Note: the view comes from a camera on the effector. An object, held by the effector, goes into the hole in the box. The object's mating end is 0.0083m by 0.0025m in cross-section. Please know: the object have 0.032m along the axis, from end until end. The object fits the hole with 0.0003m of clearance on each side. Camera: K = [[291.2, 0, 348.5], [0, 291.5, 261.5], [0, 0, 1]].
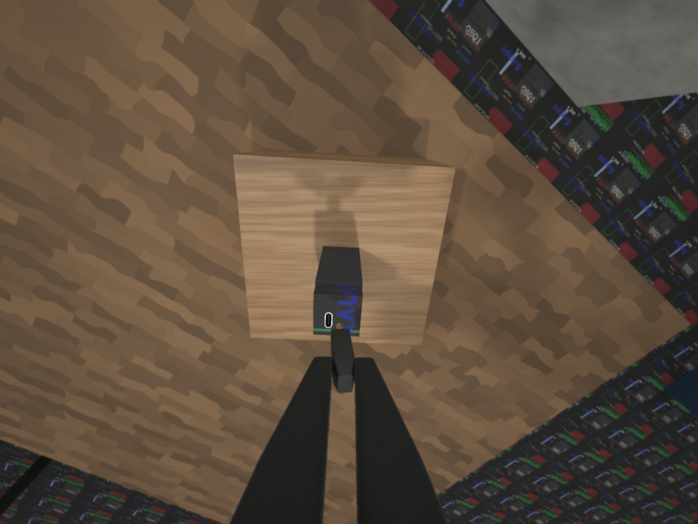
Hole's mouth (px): (328, 320)
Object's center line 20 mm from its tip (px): (342, 360)
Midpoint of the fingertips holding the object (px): (343, 364)
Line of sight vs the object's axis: 35 degrees
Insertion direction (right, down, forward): [0.00, -0.40, 0.92]
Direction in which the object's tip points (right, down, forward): [-0.11, -0.37, 0.92]
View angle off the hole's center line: 35 degrees
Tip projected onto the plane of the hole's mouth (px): (339, 307)
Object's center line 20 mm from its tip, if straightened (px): (337, 361)

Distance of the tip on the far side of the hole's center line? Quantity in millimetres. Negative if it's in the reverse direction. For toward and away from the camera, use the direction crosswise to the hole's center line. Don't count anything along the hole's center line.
-8.7

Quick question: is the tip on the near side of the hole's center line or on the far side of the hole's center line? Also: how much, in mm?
Near side, 8.7 mm

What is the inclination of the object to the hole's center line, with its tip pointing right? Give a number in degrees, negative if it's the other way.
-6

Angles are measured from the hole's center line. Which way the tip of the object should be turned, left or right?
It should be turned to the right.

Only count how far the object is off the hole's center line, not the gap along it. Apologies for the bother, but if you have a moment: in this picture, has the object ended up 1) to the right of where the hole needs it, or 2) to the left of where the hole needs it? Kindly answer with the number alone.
1

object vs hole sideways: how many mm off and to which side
5.4 mm, right
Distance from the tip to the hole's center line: 10.2 mm
